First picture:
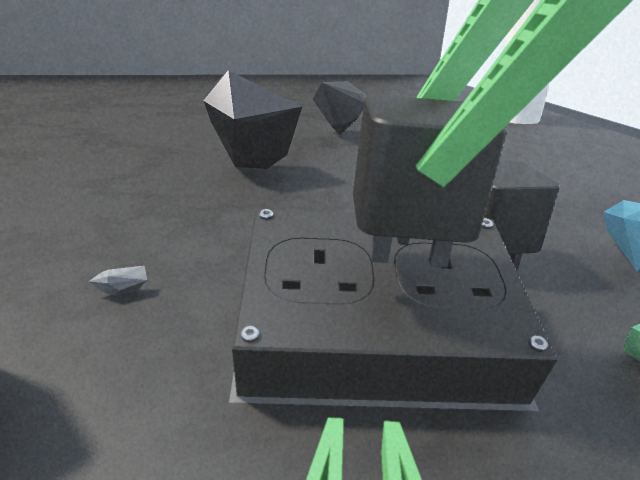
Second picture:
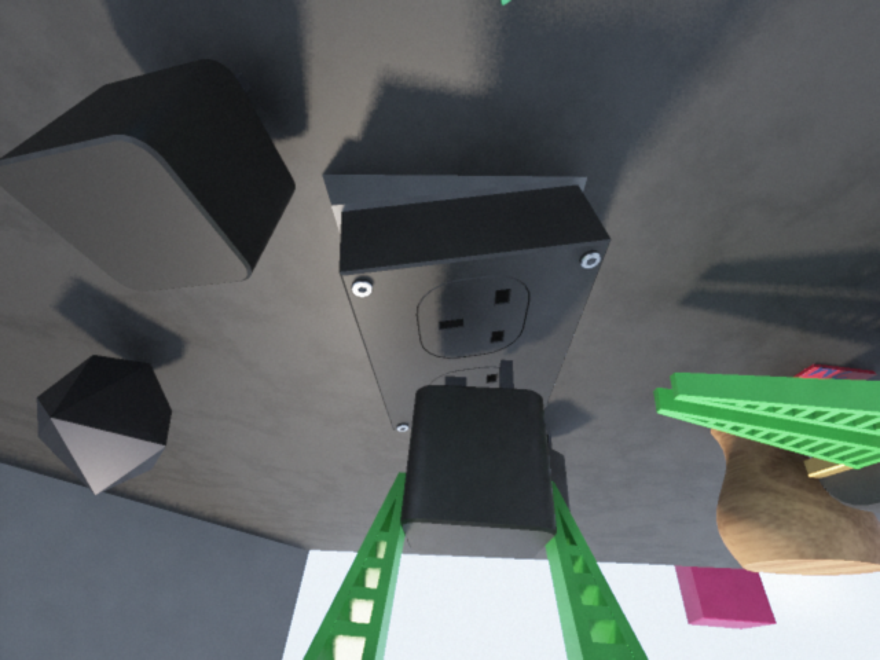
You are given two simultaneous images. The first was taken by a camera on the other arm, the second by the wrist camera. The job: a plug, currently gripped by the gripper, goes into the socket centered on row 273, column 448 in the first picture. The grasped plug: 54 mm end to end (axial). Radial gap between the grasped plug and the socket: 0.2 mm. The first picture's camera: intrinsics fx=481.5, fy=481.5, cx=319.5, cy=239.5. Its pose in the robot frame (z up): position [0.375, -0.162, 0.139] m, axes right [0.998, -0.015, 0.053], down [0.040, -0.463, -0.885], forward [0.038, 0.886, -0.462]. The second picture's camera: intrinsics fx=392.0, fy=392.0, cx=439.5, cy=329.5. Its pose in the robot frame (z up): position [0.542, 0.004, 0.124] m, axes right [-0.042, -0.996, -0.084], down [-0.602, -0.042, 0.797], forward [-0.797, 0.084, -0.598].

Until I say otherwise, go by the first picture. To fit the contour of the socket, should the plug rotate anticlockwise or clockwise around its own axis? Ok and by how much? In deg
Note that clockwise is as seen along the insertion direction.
Anticlockwise, 1 degree
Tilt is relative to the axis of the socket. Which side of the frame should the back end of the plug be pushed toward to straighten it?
Right
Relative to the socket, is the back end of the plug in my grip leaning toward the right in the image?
No
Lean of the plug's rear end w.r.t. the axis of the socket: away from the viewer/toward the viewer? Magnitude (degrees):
Away, 11 degrees
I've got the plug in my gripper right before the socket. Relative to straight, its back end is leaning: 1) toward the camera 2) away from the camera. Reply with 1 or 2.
2
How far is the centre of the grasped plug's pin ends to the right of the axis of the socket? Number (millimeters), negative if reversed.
-18.9
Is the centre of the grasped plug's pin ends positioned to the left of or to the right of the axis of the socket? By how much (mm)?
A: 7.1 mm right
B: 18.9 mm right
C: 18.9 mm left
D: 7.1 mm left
C
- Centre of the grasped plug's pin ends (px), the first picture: (404, 249)
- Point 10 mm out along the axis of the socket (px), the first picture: (454, 255)
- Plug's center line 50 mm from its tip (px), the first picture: (428, 122)
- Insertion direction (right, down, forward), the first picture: [-0.06, 0.77, 0.64]
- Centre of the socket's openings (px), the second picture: (472, 321)
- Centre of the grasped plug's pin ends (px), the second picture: (476, 379)
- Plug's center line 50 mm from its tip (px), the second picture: (474, 527)
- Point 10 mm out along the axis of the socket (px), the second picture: (478, 345)
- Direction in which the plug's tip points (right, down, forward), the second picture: [0.07, -0.78, 0.62]
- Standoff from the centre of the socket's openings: 11.5 mm
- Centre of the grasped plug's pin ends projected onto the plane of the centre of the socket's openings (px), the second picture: (470, 354)
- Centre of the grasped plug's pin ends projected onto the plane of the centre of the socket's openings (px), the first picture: (399, 271)
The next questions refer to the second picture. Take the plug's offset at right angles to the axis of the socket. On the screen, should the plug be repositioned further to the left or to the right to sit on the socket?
It should be repositioned further to the right.
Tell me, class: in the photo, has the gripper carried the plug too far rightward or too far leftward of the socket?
It has carried it too far leftward.
